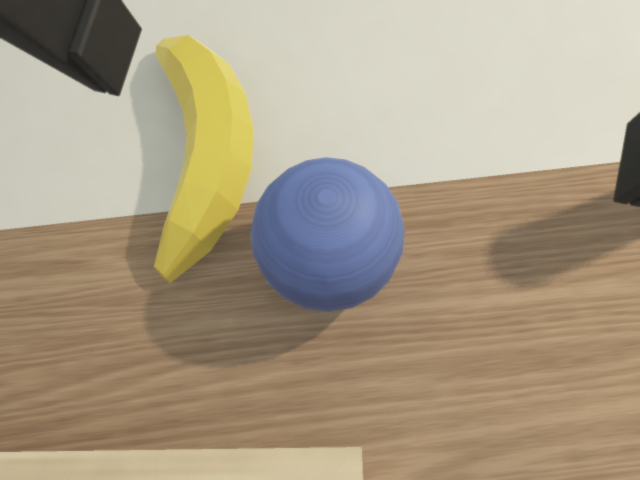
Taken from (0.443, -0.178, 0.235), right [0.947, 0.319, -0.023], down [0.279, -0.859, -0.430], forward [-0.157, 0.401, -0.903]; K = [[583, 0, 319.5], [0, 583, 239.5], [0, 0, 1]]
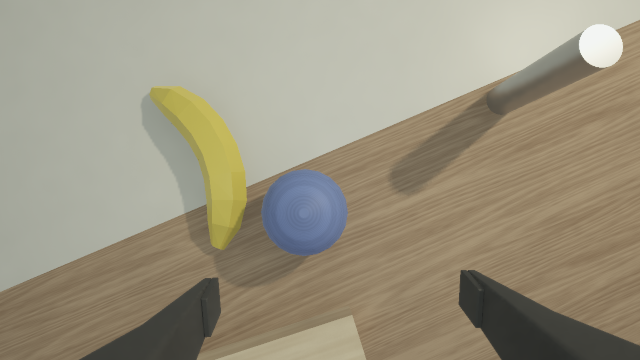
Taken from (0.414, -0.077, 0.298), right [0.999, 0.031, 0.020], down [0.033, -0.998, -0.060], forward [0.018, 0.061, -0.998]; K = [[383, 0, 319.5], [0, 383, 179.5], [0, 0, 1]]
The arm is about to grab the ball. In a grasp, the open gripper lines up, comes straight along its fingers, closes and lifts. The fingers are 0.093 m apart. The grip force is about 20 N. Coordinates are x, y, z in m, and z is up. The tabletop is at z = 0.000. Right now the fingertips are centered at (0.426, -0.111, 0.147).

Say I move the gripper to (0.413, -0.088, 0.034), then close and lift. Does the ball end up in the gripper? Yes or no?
Yes

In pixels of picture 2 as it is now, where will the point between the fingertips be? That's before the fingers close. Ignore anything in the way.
(309, 219)

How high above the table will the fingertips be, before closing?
0.034 m

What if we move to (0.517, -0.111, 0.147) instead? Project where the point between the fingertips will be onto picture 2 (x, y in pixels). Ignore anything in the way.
(571, 297)

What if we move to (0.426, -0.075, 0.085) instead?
(334, 200)
